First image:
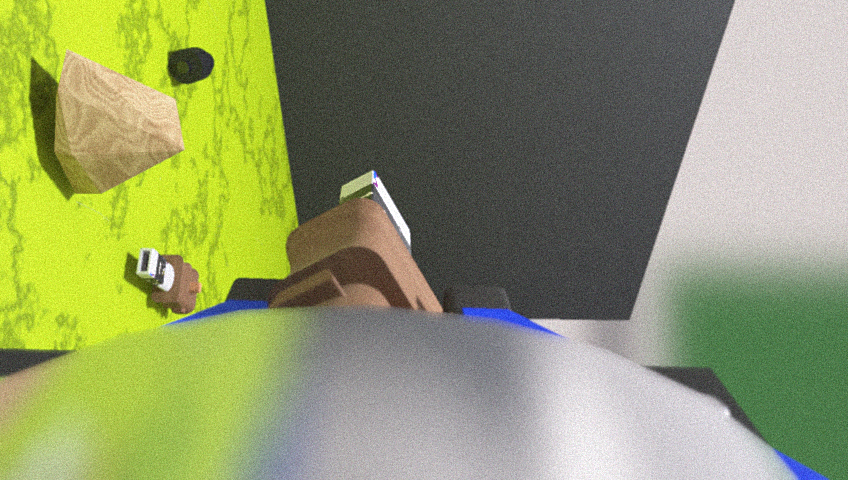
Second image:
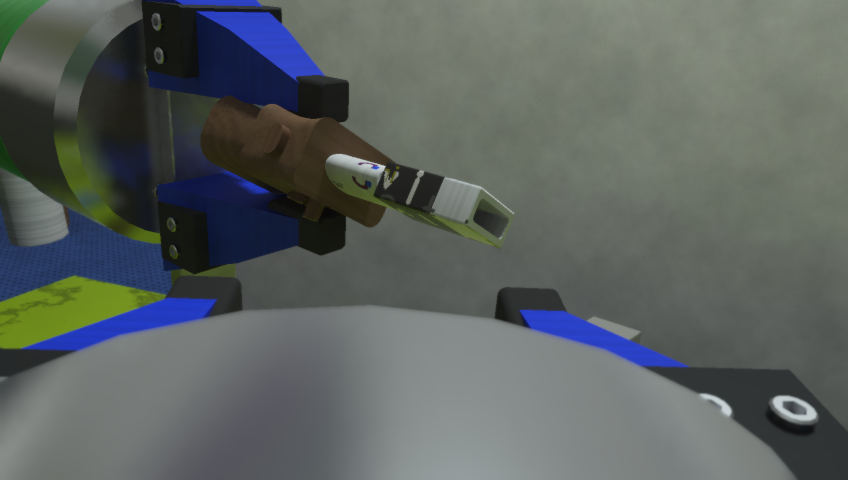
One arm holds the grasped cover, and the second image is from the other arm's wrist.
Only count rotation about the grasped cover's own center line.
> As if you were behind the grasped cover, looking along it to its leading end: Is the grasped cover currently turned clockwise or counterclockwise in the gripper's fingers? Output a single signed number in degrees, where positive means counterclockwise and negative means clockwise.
+31
